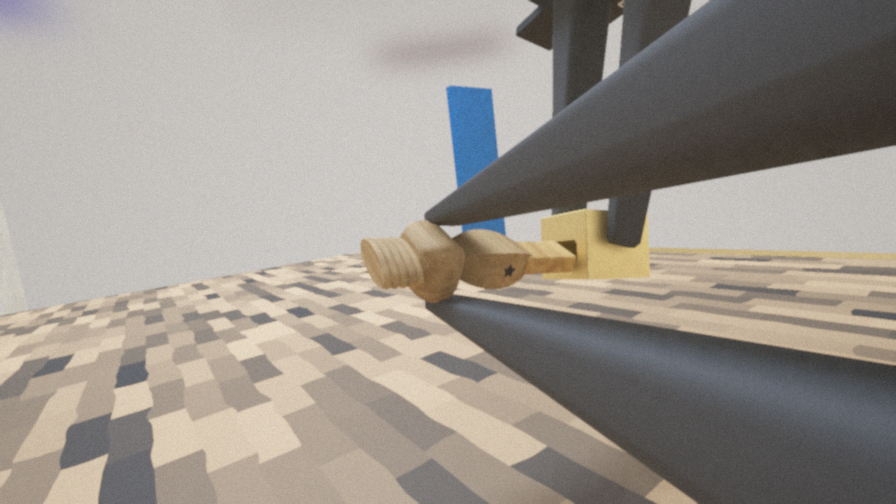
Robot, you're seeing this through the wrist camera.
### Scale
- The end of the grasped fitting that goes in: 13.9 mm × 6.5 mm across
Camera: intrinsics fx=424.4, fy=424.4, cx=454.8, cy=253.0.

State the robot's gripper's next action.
Tilt the grasped fitting's rear end 4 degrees away from the camera, pivoting on its tip. Twist it 30 degrees counterclockwise, as seen from its rear end. Move the grasped fitting 1.5 mm up in the image and 0.7 mm away from the camera. Then slide it straight in.

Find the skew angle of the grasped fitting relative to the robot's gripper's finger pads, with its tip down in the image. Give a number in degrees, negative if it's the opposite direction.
-1

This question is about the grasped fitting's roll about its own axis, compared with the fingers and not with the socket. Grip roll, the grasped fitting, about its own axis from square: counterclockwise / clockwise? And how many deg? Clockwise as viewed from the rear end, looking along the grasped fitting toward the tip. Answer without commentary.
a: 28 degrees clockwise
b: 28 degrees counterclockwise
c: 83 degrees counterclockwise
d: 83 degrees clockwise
a
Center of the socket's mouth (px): (562, 252)
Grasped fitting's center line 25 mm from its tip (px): (506, 257)
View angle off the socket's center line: 51 degrees
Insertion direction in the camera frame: [0.91, 0.00, 0.42]
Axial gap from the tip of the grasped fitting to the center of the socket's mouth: 0.6 mm
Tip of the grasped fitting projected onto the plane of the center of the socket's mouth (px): (563, 256)
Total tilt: 4 degrees
